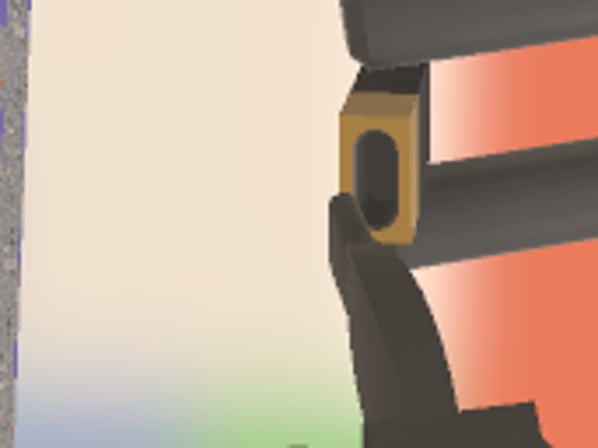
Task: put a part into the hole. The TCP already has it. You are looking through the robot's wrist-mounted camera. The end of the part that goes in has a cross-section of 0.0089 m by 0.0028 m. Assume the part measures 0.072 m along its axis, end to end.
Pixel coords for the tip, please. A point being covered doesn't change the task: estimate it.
(342, 233)
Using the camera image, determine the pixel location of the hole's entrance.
(375, 180)
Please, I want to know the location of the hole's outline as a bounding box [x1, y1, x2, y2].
[356, 133, 394, 226]
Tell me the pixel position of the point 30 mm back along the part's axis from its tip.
(412, 409)
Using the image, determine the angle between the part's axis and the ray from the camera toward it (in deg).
29°
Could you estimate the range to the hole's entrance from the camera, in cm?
15.4 cm
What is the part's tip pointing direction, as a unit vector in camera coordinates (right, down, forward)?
[-0.25, -0.41, 0.88]
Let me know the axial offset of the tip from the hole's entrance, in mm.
11.5 mm
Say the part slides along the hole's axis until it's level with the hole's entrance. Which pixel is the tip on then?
(355, 195)
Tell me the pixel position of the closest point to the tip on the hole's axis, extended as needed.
(364, 216)
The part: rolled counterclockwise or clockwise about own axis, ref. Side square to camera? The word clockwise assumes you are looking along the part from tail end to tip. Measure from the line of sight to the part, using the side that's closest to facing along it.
Clockwise
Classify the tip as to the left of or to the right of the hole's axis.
Left
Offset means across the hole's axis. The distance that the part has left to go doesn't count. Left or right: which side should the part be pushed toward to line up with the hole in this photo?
right
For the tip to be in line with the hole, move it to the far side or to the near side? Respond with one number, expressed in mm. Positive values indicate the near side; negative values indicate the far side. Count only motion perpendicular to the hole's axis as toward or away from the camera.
2.2
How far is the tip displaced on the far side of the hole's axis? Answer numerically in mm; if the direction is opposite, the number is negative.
2.2
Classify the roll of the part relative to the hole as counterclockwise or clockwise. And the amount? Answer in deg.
0°
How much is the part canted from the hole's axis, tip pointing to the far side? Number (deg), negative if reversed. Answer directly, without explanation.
-3
